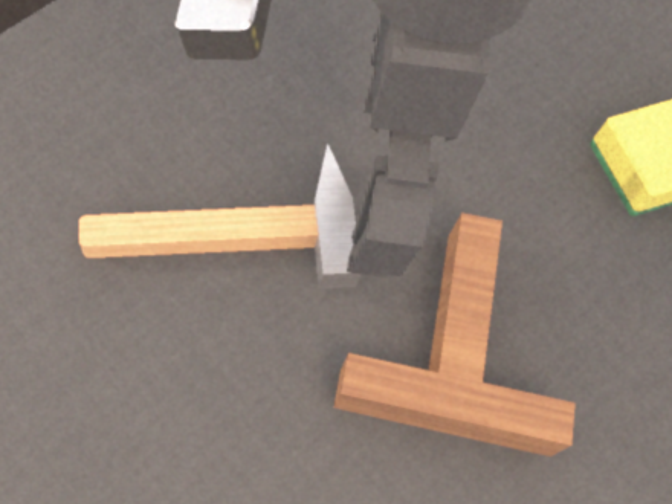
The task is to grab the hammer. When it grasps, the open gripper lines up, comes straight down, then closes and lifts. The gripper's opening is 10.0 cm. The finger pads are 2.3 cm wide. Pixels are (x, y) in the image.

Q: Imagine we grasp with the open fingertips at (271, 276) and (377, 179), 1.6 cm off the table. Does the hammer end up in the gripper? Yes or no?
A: Yes
